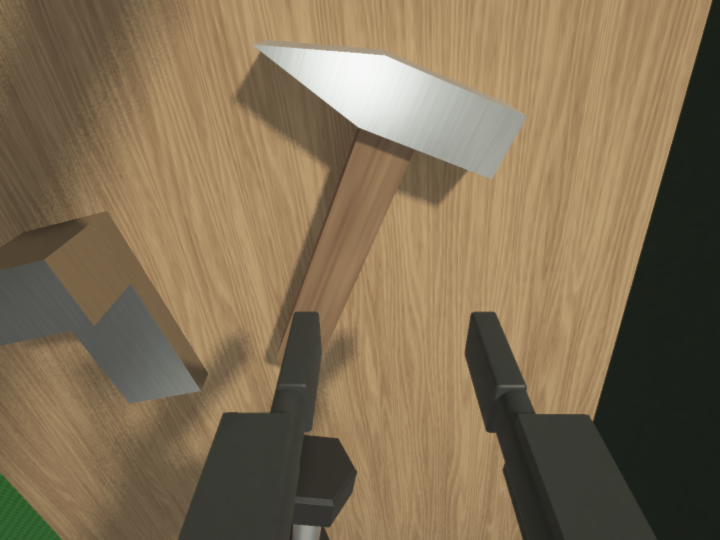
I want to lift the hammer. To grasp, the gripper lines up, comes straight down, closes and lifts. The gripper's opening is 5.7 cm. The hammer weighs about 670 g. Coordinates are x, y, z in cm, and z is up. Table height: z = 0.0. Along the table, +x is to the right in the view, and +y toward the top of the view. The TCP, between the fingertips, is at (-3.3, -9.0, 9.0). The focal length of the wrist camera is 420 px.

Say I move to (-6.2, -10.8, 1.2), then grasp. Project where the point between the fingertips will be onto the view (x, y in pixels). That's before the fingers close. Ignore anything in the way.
(334, 267)

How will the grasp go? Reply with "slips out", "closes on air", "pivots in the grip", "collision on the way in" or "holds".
pivots in the grip

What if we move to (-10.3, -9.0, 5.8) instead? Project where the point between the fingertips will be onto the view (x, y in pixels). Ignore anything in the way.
(237, 287)

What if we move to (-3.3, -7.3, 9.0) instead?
(395, 297)

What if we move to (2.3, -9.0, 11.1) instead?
(559, 375)

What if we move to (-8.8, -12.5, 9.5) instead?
(260, 404)
